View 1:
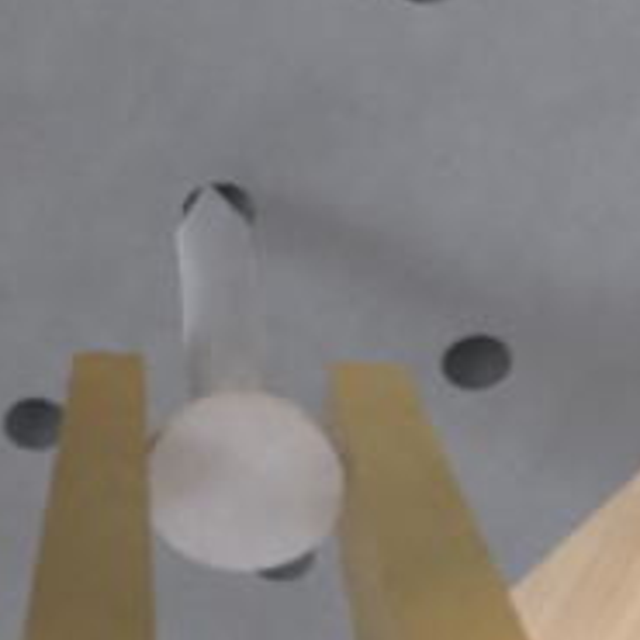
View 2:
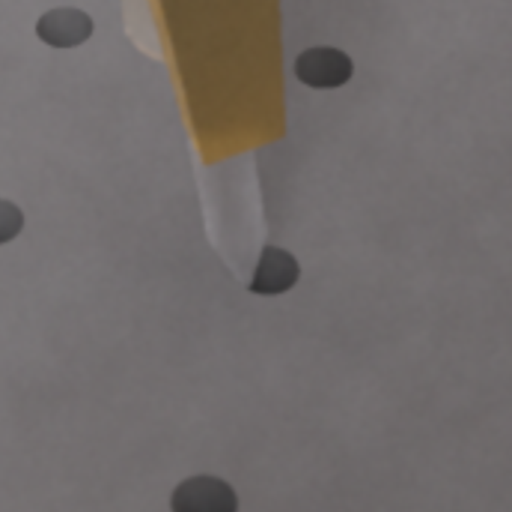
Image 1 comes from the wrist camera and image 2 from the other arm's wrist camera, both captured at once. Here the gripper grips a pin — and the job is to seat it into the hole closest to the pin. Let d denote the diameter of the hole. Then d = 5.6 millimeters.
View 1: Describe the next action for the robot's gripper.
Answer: Tilt the pin's tail end 7° further from the camera, pivoting on its tip. Shift the pin 0.5 mm to the right and 2.5 mm further from the camera. Then push it straight in.
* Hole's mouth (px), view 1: (219, 213)
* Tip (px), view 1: (208, 189)
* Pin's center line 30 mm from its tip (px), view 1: (233, 408)
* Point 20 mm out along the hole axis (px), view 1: (245, 380)
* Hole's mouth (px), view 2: (267, 270)
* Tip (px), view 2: (247, 283)
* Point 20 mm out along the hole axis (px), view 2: (266, 114)
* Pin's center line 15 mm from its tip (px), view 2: (227, 179)
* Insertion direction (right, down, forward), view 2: [0.11, 0.74, 0.66]
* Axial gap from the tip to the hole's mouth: 0.2 mm
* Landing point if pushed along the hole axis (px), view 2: (247, 285)
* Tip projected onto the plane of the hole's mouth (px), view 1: (208, 187)
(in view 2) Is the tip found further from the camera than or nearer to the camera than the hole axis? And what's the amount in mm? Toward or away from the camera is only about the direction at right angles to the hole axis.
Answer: Nearer, 1.7 mm
